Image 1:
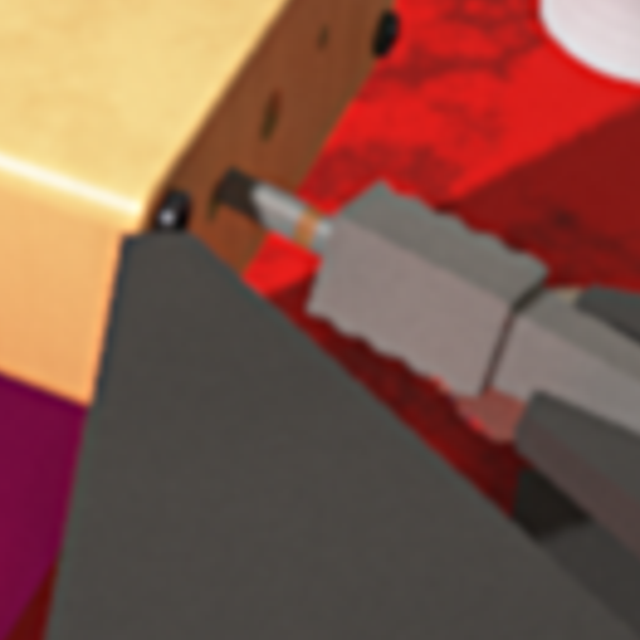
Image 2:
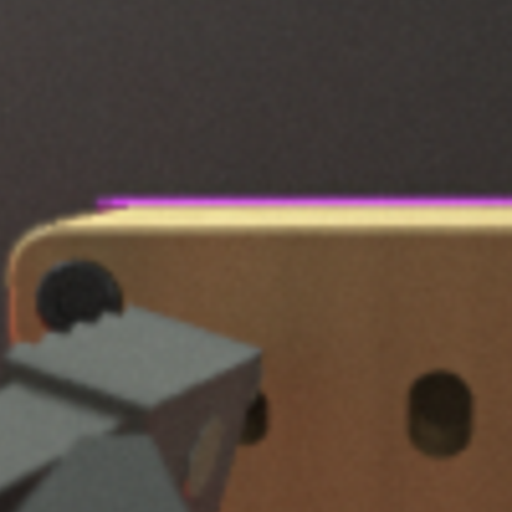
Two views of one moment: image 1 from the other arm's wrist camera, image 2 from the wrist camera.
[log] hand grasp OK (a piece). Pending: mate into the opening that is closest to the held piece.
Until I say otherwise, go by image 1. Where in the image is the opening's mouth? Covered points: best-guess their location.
(214, 201)
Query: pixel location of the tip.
(225, 184)
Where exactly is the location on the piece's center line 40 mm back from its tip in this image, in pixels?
(564, 360)
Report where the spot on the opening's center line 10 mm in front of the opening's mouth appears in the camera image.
(301, 231)
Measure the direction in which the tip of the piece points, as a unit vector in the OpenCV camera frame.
[-0.82, -0.45, 0.35]
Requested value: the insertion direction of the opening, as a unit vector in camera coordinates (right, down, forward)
[-0.91, -0.32, 0.27]
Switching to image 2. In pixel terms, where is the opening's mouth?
(245, 414)
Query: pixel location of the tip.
(242, 377)
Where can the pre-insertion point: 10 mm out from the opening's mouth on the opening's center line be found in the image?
(224, 436)
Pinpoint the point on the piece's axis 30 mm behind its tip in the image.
(84, 457)
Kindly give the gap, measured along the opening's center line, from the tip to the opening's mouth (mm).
1 mm
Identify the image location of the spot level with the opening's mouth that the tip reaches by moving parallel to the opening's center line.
(244, 375)
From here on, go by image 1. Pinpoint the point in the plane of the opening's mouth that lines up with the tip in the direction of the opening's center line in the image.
(215, 180)
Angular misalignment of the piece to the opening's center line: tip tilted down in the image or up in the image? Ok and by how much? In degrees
up, 8°
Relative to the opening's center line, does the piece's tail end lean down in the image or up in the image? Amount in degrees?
down, 8°
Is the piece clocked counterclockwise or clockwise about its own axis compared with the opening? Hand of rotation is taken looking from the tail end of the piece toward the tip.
clockwise
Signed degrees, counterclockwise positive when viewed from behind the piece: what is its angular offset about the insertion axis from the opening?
-17
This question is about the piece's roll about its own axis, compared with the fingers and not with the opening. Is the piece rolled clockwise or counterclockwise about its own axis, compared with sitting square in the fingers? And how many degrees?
clockwise, 17°
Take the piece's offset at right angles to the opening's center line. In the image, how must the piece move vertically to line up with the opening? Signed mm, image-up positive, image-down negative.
-2 mm
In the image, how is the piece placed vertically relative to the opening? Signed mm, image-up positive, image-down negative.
+2 mm
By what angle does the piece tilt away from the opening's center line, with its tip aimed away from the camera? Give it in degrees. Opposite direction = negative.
5
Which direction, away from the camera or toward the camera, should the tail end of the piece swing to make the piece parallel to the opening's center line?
away
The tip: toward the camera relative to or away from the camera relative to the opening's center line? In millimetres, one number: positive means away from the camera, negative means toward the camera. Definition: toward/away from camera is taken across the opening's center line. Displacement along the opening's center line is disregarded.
-2
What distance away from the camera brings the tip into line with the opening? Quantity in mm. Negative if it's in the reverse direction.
2
